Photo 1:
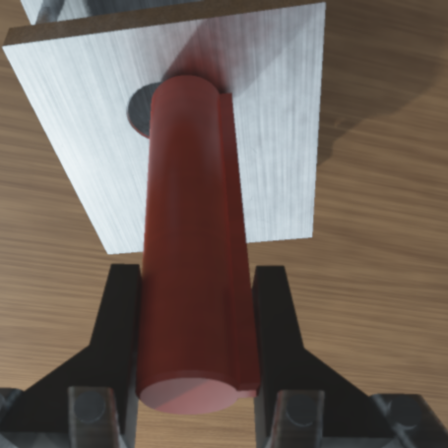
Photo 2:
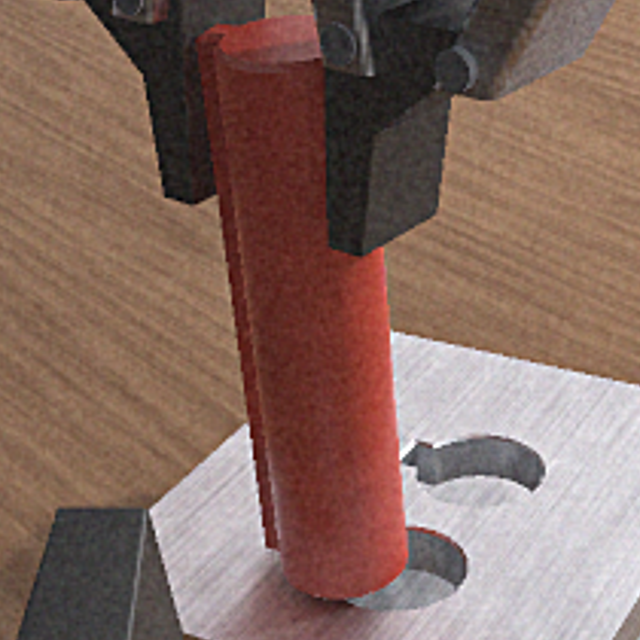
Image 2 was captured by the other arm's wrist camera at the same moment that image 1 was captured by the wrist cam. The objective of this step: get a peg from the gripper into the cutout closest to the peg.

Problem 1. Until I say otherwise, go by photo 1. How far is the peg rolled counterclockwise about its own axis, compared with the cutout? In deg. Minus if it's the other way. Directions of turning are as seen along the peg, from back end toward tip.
-2

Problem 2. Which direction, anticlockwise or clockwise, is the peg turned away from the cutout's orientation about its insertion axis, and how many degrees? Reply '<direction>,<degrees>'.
clockwise,2

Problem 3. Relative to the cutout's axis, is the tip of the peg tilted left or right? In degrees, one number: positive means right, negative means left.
-1

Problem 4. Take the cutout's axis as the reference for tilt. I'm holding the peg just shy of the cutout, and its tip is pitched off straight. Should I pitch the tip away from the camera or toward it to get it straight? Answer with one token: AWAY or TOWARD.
TOWARD

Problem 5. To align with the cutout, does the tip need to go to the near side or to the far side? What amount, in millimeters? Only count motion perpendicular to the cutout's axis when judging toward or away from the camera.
4.6 mm to the far side

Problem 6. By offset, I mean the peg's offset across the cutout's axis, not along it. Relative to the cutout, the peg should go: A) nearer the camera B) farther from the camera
B

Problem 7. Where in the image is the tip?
(186, 103)

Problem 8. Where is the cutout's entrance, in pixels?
(164, 113)

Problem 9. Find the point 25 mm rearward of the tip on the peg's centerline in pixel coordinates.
(187, 172)

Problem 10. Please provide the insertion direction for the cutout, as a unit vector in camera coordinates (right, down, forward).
[0.00, -0.81, 0.59]

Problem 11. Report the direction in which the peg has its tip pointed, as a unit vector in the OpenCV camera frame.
[-0.02, -0.79, 0.62]

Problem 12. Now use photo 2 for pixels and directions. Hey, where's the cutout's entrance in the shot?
(396, 566)

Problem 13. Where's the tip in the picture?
(345, 563)

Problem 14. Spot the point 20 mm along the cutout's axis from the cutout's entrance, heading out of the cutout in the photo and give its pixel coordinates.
(391, 448)

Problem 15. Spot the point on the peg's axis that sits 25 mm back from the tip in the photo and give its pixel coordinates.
(329, 415)

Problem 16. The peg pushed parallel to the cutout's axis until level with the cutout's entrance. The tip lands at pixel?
(345, 568)

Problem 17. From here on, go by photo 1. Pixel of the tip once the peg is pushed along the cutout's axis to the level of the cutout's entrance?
(186, 101)

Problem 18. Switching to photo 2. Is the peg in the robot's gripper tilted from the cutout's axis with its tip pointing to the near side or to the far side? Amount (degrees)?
1° to the far side
